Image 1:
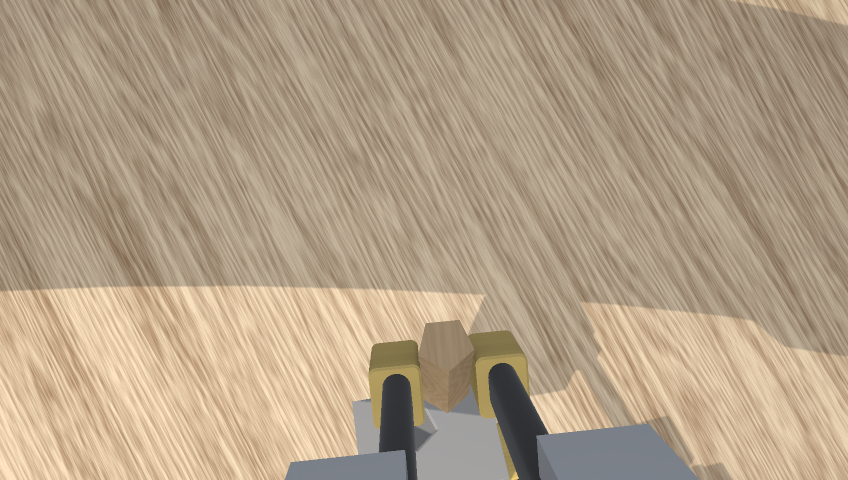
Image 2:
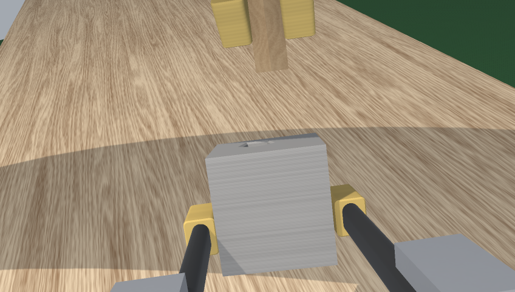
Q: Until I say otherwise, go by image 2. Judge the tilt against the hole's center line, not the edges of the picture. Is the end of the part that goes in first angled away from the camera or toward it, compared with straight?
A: away
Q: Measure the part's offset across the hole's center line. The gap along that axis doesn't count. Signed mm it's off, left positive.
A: -9.5 mm
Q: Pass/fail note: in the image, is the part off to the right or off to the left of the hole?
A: Off to the right
